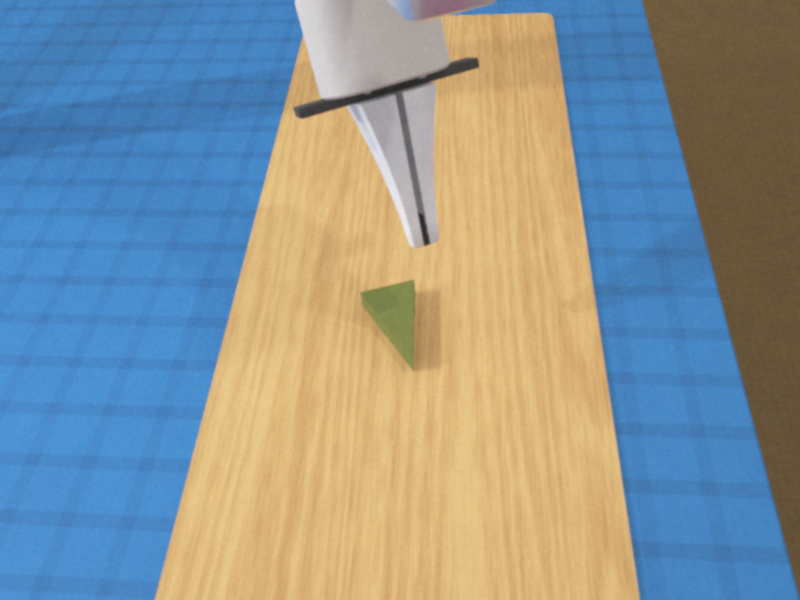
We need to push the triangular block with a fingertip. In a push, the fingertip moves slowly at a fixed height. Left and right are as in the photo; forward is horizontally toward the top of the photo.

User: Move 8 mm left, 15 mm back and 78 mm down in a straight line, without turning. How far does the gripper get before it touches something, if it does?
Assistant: About 63 mm
